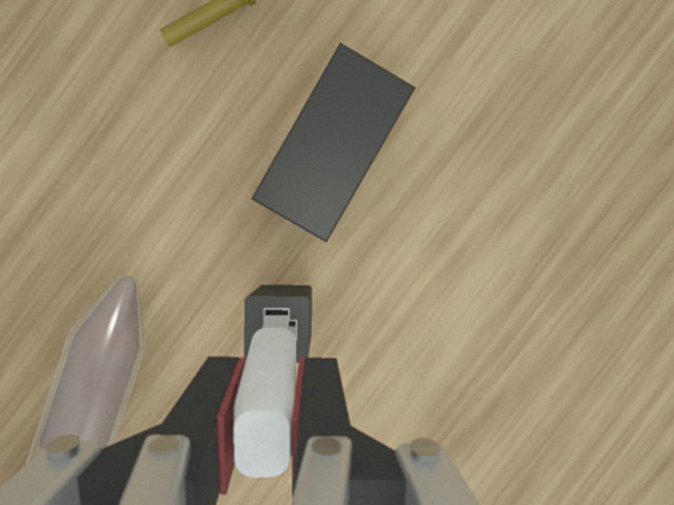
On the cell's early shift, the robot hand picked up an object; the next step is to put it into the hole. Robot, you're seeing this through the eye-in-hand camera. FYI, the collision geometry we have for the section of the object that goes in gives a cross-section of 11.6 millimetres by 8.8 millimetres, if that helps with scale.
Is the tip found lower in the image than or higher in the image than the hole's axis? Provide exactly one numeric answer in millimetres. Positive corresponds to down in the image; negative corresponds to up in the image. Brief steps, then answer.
Tip at [277, 334], hole at [276, 329]
Gap along the axis ≈ 1.1 mm
Pushed straight in, it lands at [277, 333]
Its miss has a component of 3.8 px down in the image
Scale that way ≈ 3.38 px/mm
Offset = 3.8 / 3.38 = 1.1 mm
=> +1.1
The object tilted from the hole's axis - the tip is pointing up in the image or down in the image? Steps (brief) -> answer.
Tip at [277, 334]
50 mm back along its center line: [264, 428]
If it were straight, that would be at [249, 390]
The difference has a component of 39.3 px down in the image
At about 5.21 px/mm, that's 39.3 / 5.21 = 7.5 mm
Its back end leans asin(7.5 / 50) = 9° that way, so its tip points up in the image
=> Up
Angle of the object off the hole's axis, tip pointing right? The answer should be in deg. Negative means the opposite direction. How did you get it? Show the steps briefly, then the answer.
Tip at [277, 334]
50 mm back along its center line: [264, 428]
If it were straight, that would be at [249, 390]
The difference has a component of 13.5 px right
At about 5.32 px/mm, that's 13.5 / 5.32 = 2.5 mm
Its back end leans asin(2.5 / 50) = 3° that way, so its tip points left
=> -3
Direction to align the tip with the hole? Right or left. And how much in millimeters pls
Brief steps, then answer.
Tip at [277, 334], hole at [276, 329]
Gap along the axis ≈ 1.1 mm
Pushed straight in, it lands at [277, 333]
Its miss has a component of 0.9 px right
Scale that way ≈ 3.42 px/mm
Offset = 0.9 / 3.42 = 0.3 mm
=> Left, 0.3 mm
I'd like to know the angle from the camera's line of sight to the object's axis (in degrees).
21 deg
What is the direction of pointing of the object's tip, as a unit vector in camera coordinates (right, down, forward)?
[-0.07, -0.20, 0.98]
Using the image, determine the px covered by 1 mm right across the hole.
3.4
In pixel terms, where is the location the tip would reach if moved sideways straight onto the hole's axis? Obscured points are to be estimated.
[276, 330]
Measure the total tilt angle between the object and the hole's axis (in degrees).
9 deg
